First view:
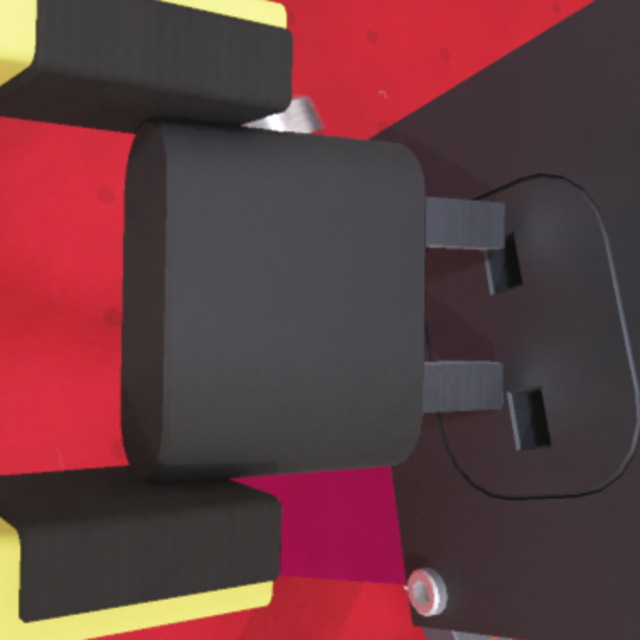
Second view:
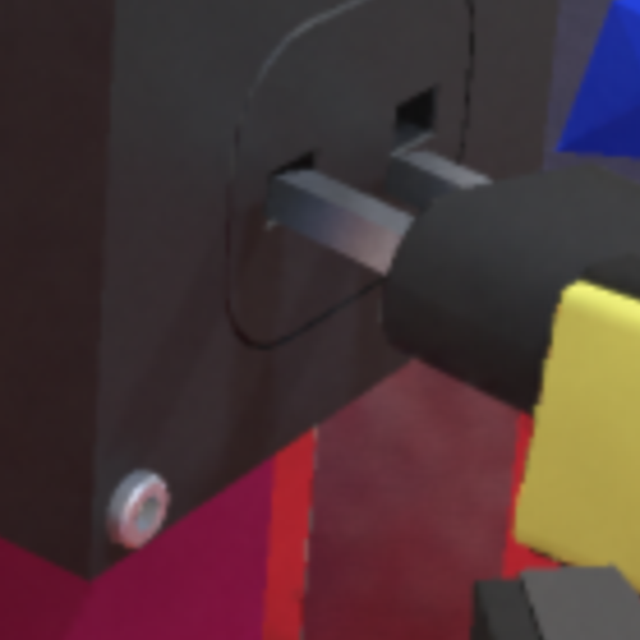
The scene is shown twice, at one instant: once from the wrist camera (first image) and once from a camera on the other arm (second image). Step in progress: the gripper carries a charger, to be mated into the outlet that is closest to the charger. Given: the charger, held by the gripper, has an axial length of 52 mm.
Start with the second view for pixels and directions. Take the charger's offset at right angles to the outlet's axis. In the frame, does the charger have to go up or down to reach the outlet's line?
It has to go up in the frame.
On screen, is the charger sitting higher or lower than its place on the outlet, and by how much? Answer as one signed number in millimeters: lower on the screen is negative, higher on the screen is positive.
-2.9 mm
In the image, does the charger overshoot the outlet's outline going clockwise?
Yes.
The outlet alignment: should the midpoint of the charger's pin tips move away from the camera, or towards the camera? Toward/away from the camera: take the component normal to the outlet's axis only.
away
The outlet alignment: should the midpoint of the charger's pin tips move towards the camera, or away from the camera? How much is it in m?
0.0040 m away
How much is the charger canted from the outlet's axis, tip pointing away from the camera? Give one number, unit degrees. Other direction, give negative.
-2
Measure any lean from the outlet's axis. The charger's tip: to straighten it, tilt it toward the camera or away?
Away, by 2°.
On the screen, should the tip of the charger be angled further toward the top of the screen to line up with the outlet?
No
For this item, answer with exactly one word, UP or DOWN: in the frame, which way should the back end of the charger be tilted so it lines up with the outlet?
UP
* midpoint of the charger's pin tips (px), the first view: (495, 305)
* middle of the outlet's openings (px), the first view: (514, 339)
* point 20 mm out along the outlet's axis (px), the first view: (404, 339)
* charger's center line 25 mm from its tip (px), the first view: (344, 303)
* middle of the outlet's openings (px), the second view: (356, 152)
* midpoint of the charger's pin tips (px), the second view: (344, 179)
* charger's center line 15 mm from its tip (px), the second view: (470, 237)
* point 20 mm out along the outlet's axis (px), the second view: (526, 213)
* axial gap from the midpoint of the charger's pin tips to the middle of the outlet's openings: 0.0019 m
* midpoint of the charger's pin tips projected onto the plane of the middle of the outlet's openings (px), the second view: (328, 173)
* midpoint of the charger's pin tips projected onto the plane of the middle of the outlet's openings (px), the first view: (505, 305)
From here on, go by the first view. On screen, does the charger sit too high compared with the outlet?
Yes
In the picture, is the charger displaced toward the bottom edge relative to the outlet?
No
